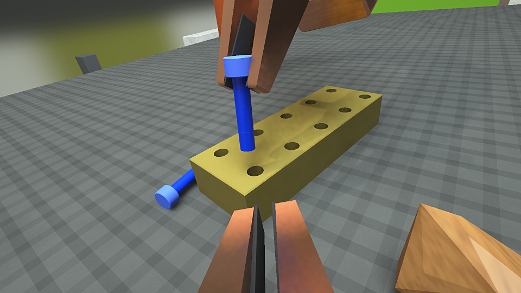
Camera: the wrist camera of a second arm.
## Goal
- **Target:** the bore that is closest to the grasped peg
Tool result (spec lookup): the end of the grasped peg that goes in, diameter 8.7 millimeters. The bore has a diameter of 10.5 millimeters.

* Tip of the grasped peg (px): (247, 148)
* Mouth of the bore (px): (255, 170)
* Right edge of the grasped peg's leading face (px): (255, 147)
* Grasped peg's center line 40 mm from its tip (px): (240, 76)
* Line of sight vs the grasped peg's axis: 66.6 deg
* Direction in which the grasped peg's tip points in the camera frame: [0.07, 0.91, 0.41]
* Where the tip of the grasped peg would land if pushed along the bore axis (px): (251, 171)

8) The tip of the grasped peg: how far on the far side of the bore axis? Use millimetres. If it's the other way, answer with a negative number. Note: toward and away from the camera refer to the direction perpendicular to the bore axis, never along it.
0

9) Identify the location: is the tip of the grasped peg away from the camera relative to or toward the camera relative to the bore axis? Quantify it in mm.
0 mm

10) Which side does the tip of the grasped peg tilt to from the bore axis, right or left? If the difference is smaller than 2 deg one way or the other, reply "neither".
Left

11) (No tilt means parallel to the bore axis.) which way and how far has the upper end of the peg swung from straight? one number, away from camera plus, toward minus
+7.7°

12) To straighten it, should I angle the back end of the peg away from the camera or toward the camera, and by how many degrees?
Toward the camera, 7.7 degrees
